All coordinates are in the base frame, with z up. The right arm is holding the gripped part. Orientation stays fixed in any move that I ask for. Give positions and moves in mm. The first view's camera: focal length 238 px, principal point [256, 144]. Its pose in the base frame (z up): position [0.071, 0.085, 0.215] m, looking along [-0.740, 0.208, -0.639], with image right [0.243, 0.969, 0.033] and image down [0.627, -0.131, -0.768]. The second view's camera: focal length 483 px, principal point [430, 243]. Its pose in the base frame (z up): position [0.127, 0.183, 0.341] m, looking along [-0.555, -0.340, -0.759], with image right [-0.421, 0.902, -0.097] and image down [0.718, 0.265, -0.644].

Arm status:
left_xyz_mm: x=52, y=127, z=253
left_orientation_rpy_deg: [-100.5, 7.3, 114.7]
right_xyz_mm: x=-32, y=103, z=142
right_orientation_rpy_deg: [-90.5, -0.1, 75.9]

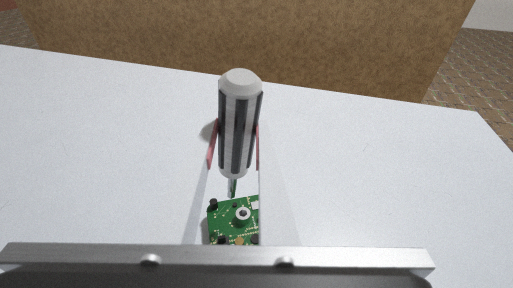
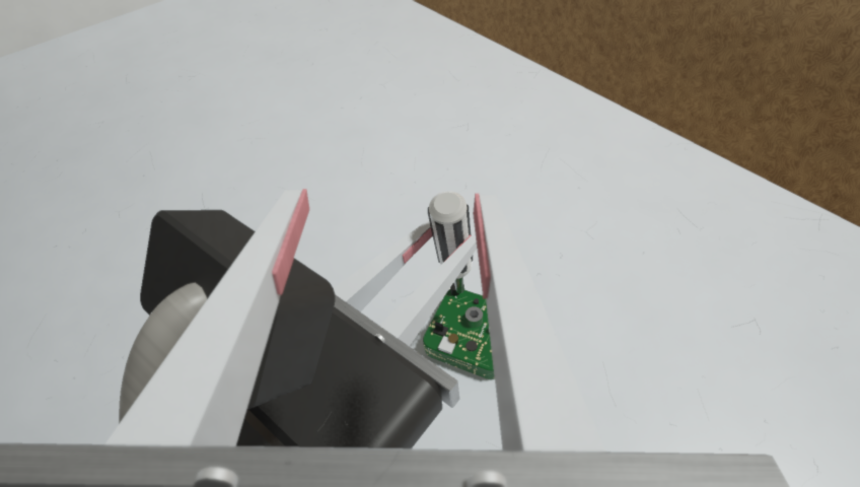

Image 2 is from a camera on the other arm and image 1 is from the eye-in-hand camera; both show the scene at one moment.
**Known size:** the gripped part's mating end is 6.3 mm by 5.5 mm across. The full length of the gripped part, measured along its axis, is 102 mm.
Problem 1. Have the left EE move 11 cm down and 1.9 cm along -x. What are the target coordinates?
x=33, y=127, z=143

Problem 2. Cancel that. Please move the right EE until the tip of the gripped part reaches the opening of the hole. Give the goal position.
x=-32, y=112, z=116
